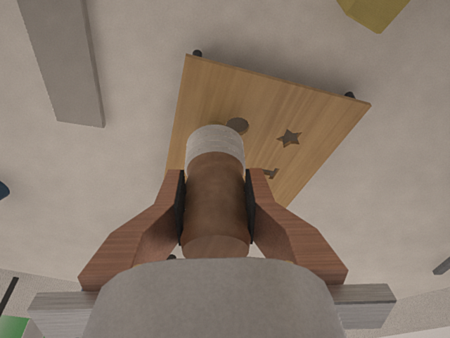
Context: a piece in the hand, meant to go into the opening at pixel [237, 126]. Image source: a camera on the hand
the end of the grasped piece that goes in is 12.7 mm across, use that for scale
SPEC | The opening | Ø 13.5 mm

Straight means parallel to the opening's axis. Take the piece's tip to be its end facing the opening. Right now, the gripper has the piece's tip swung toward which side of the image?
Left

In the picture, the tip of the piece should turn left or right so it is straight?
right

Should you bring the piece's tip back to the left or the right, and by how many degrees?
The right, 2°

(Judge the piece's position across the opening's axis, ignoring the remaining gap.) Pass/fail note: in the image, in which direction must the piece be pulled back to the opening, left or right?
Right

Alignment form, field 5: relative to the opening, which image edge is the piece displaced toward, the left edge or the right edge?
Left edge

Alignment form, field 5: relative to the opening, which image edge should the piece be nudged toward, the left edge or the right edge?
Right edge

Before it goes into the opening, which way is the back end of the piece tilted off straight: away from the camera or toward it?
The back end is tilted 3° toward the camera.

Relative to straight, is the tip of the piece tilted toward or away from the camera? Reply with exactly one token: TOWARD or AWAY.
AWAY

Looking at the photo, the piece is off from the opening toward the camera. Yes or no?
No
